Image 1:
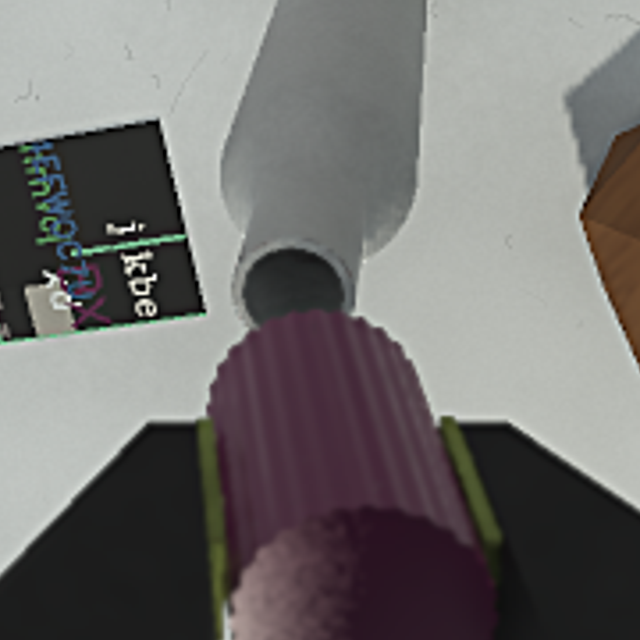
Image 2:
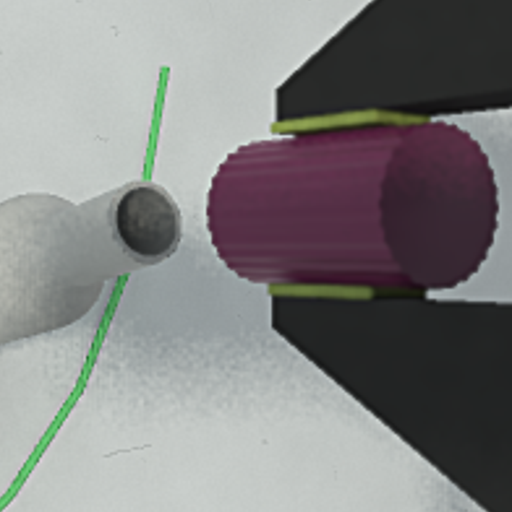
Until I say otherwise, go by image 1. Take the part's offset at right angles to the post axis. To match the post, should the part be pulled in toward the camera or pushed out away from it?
Pushed out
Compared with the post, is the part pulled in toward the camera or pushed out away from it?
Pulled in
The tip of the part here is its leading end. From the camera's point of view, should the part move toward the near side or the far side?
Toward the far side.
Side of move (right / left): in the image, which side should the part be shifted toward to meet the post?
Left
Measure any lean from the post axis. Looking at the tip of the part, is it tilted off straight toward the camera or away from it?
Away
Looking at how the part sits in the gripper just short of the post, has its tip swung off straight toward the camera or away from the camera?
Its tip has swung 2.0° away from the camera.
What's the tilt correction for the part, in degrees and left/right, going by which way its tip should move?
10.2° right
